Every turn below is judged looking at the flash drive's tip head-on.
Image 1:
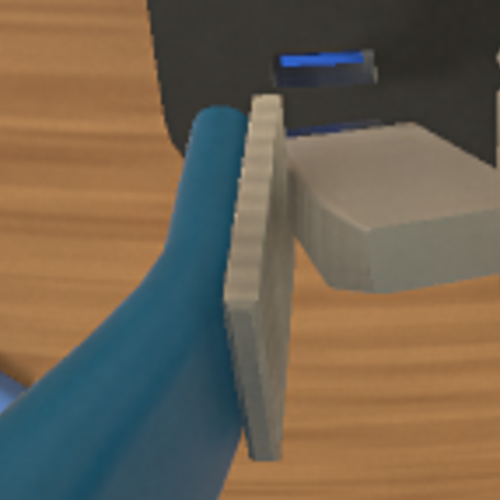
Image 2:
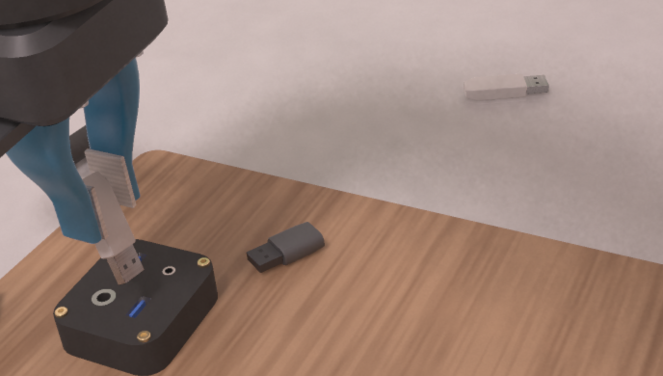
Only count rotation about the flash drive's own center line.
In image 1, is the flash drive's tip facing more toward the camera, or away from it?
away
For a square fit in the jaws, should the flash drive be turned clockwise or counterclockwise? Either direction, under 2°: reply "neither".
counterclockwise
